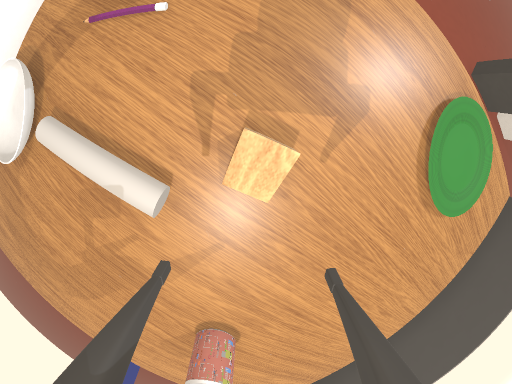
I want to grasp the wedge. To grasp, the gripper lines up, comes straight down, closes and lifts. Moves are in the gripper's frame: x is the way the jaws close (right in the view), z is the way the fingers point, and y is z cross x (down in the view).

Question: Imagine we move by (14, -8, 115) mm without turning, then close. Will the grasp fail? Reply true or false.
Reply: true

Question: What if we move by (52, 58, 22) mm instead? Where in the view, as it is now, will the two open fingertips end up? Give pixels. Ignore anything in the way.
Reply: (244, 305) and (354, 301)

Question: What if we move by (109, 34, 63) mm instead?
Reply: (304, 259) and (390, 255)

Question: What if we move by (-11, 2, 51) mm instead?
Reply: (178, 231) and (297, 237)

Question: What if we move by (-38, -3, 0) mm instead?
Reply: (123, 254) and (270, 269)
